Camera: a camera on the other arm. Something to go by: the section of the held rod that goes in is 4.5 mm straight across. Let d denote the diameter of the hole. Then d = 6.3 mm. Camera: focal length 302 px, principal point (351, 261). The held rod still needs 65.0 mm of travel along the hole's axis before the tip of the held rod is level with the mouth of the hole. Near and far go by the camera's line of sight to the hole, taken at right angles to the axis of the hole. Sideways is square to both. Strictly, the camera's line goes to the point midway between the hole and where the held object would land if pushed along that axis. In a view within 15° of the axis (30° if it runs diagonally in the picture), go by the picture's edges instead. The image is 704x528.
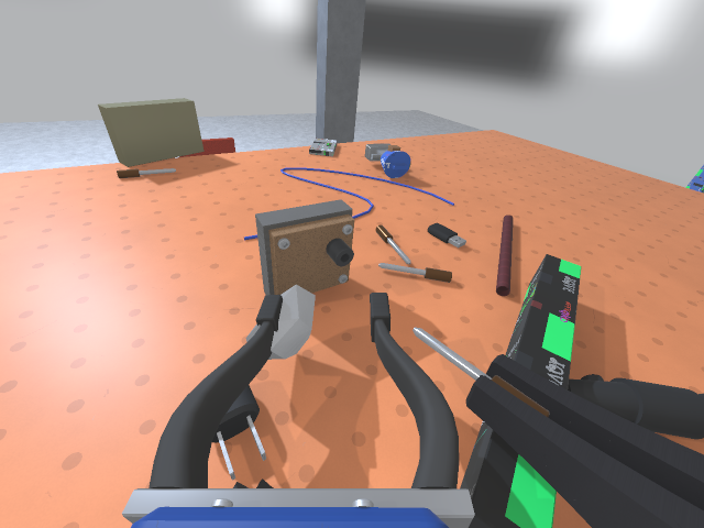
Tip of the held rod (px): (414, 329)
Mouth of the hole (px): (345, 258)
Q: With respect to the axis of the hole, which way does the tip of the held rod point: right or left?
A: Left
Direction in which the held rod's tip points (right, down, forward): [-0.68, -0.45, 0.59]
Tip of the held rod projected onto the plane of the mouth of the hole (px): (346, 255)
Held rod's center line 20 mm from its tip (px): (450, 355)
